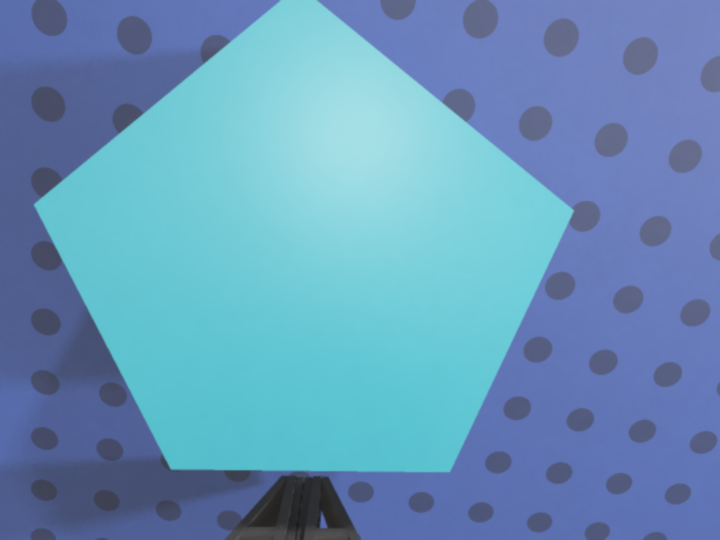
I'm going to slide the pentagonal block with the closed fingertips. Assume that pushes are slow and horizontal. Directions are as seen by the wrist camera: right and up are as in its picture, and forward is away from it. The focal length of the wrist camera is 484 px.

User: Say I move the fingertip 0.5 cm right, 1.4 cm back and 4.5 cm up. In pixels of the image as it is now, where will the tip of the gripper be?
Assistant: (326, 275)

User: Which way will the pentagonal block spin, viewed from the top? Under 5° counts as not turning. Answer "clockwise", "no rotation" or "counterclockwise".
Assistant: no rotation
